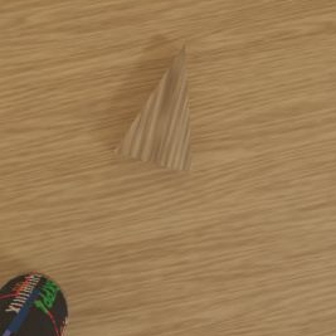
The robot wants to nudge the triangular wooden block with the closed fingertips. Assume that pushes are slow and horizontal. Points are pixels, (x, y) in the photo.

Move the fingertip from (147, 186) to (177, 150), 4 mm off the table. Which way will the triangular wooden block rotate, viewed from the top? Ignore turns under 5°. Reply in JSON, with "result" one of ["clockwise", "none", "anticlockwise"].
{"result": "anticlockwise"}
